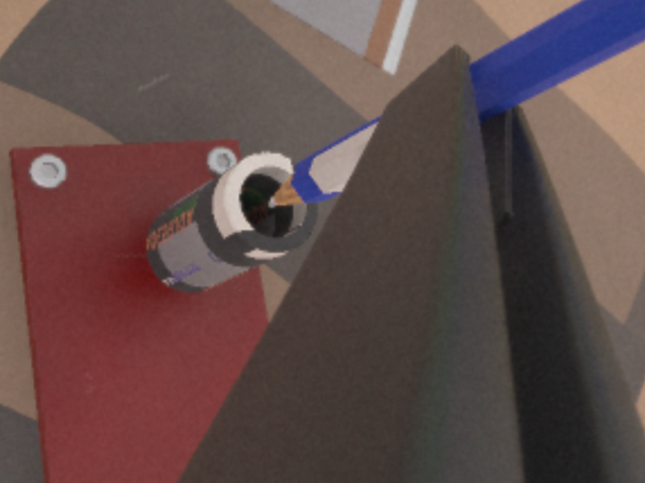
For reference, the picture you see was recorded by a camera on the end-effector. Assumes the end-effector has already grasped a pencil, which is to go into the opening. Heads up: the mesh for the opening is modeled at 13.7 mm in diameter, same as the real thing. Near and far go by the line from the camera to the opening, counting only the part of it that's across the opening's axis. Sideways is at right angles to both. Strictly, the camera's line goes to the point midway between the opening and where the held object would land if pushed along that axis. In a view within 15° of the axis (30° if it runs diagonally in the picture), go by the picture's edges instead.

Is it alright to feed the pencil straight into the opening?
Not yet. Move the pencil 2 mm away from the camera. Then push it straight in.
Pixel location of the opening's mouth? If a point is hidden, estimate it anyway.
(273, 201)
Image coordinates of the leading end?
(270, 204)
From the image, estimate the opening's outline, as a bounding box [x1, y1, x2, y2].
[239, 166, 306, 237]
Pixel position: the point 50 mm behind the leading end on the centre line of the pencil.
(428, 119)
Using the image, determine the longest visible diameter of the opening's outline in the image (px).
74 px
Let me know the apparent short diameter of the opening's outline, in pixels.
65 px
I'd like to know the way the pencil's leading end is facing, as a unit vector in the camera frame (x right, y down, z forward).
[-0.64, 0.34, 0.69]
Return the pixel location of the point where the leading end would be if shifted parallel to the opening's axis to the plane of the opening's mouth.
(265, 206)
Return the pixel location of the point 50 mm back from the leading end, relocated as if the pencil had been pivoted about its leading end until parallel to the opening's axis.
(429, 115)
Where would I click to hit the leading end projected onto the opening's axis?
(278, 198)
